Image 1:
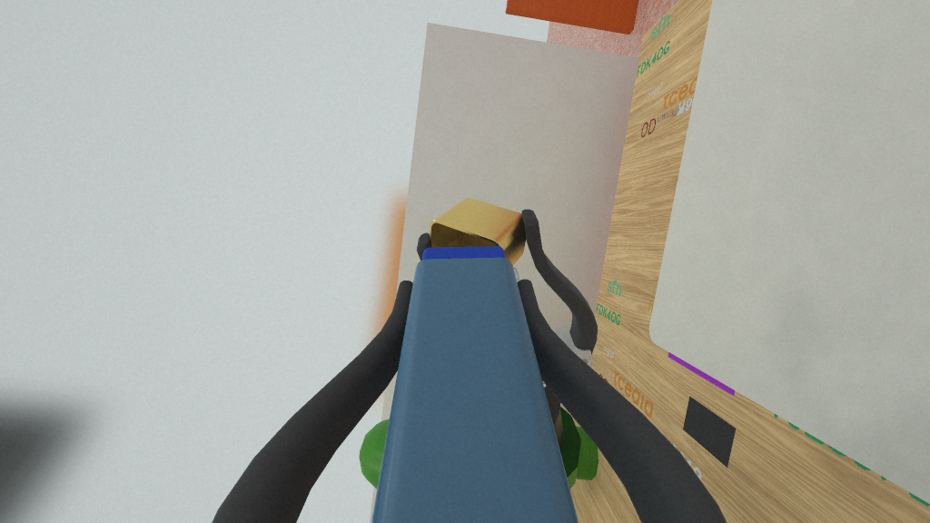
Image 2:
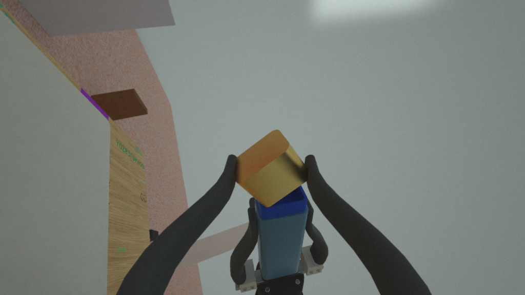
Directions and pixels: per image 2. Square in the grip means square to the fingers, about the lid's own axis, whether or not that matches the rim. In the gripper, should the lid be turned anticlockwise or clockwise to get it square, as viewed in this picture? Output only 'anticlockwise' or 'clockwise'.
clockwise

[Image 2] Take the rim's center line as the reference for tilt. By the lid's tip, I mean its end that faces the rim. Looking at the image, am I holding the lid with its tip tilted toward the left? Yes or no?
No

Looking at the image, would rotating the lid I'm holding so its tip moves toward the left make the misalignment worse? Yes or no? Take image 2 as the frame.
No

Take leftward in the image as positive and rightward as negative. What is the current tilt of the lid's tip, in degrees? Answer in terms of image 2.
-30.9°

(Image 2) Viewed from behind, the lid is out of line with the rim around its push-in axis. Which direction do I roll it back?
Clockwise

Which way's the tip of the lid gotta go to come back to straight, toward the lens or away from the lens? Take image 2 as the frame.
Toward
